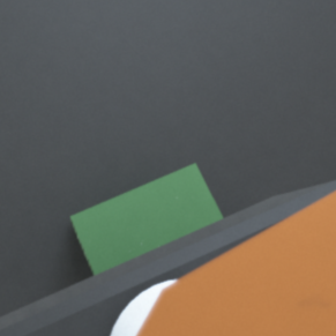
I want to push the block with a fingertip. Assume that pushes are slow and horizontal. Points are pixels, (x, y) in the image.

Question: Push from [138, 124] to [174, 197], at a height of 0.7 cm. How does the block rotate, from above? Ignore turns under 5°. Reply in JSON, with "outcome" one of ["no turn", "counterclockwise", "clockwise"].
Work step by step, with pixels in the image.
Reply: In the image, it goes mostly down.
The center of mass is at [142, 224]. Projected to the push's height, it's at [138, 226].
The push's line passes right of the center of mass.
Pushing down, right of the center of mass, turns it clockwise.
Answer: {"outcome": "clockwise"}
